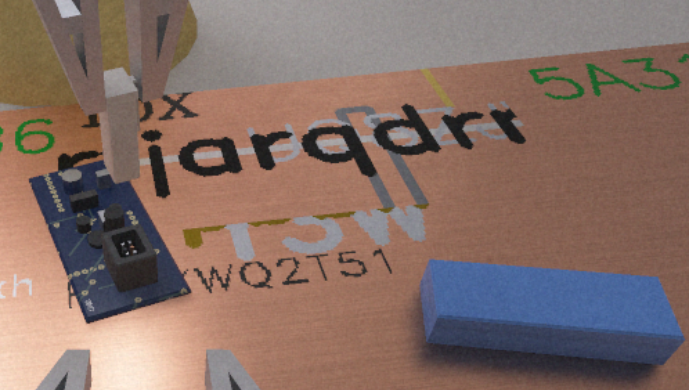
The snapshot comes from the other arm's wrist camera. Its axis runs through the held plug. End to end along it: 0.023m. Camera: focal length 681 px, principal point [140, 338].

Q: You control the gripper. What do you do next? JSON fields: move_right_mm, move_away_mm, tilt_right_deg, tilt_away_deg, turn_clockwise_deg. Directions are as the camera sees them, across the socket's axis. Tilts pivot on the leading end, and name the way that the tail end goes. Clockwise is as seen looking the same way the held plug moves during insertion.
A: {"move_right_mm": 0.0, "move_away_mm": 0.0, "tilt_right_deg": 0, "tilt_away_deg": 0, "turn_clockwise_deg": 0}

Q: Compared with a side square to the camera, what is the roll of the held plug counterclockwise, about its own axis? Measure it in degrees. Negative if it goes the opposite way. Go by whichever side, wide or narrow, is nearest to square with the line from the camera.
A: 15
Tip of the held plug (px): [122, 170]
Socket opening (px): [128, 243]
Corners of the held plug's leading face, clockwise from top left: [103, 163], [128, 157], [141, 178], [115, 184]
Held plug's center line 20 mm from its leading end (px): [115, 94]
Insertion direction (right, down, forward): [0.05, 0.64, 0.77]
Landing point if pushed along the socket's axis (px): [128, 243]
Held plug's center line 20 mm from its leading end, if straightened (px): [115, 94]
